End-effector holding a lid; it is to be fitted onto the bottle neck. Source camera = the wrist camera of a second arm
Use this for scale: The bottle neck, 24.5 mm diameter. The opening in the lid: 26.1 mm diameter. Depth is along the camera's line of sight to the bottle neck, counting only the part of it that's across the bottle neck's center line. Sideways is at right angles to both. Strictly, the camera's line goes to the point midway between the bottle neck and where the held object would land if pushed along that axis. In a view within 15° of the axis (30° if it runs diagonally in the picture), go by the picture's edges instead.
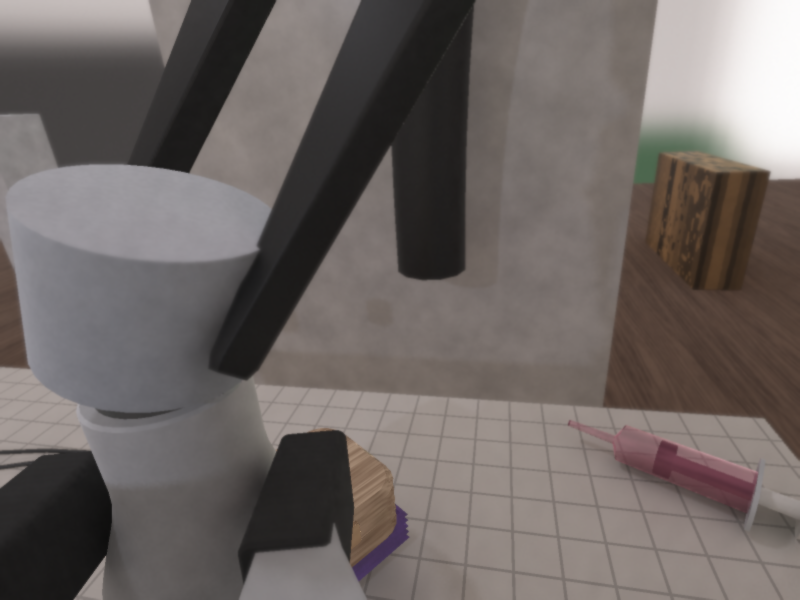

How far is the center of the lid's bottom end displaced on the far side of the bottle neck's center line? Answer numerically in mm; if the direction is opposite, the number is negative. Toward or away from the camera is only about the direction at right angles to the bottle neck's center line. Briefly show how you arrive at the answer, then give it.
Leading end at (156, 340), bottle neck at (167, 378)
Gap along the axis ≈ 6.6 mm
Pushed straight on, it lands at (167, 378)
Its miss has a component of 0.0 px to the near side
Scale that way ≈ 2.93 px/mm
Offset = 0.0 / 2.93 = 0.0 mm
=> 0.0
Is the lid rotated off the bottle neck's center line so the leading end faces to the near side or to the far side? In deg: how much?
15° to the far side
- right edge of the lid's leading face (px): (255, 330)
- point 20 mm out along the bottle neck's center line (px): (129, 255)
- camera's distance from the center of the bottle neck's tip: 8.0 cm
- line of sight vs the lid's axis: 53°
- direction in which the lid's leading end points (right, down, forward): [-0.27, 0.84, 0.46]
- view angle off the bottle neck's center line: 63°
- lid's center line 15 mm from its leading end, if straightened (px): (126, 244)
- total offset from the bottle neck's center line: 0.0 mm
